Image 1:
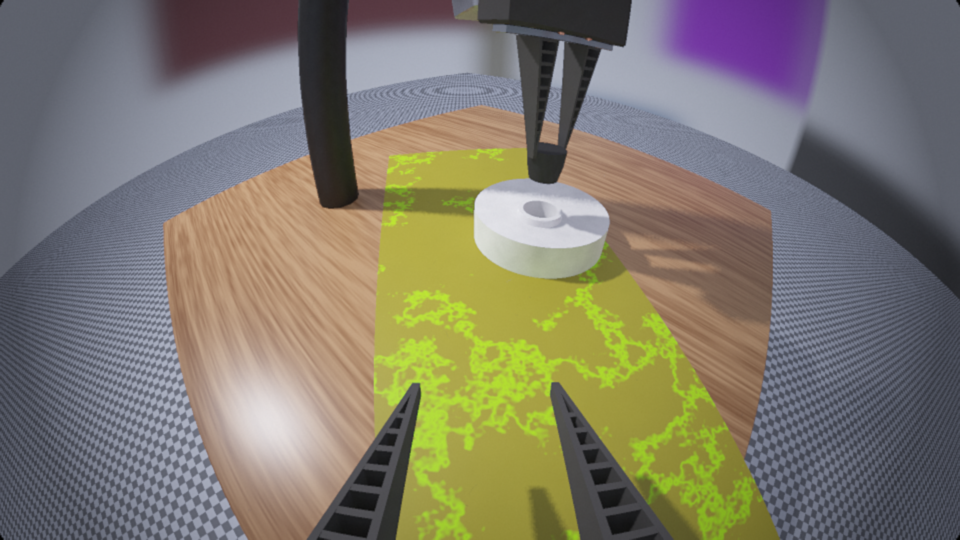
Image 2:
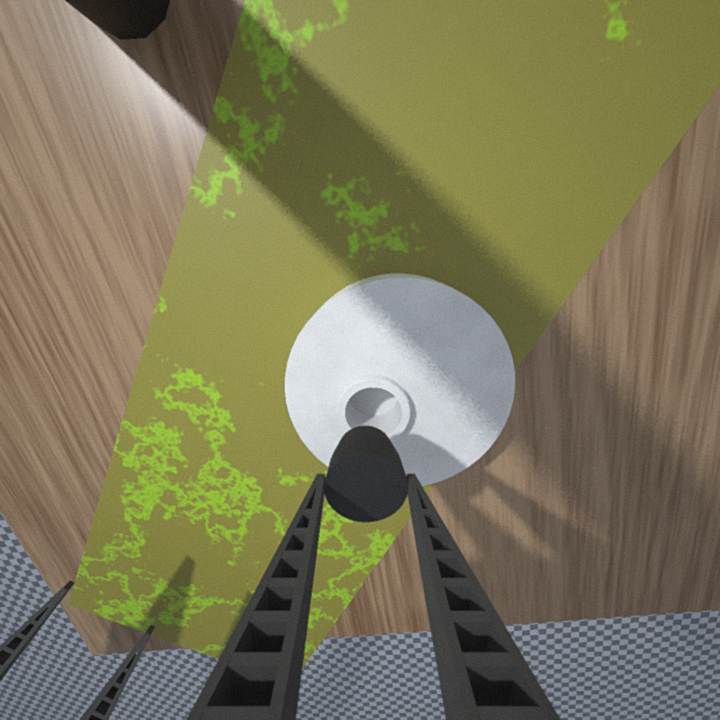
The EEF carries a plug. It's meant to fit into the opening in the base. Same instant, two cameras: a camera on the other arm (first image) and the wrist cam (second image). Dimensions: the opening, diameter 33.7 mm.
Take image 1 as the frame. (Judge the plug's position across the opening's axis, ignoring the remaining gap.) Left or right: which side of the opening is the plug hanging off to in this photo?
left
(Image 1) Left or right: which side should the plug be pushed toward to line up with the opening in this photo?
right
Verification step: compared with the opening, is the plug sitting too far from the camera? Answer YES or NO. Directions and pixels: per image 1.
NO
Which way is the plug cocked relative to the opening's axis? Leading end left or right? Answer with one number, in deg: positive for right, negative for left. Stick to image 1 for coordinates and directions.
-2
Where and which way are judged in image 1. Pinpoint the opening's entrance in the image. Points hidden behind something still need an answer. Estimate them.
(540, 208)
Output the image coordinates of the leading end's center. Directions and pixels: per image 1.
(543, 178)
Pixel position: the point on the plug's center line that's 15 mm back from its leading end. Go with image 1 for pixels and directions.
(545, 162)
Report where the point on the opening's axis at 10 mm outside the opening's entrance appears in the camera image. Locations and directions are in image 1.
(541, 199)
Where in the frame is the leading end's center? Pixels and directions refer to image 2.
(365, 449)
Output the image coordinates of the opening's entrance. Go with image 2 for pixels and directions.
(373, 413)
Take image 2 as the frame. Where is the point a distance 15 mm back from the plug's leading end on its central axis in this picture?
(365, 468)
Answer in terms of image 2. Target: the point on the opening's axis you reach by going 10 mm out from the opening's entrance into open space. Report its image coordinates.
(373, 421)
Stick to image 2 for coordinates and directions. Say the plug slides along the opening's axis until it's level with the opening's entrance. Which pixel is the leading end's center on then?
(366, 415)
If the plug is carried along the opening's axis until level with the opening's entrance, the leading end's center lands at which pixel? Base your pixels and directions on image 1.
(538, 210)
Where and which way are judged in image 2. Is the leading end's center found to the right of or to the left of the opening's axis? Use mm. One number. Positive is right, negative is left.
-4
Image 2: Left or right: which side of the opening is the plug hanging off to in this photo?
left
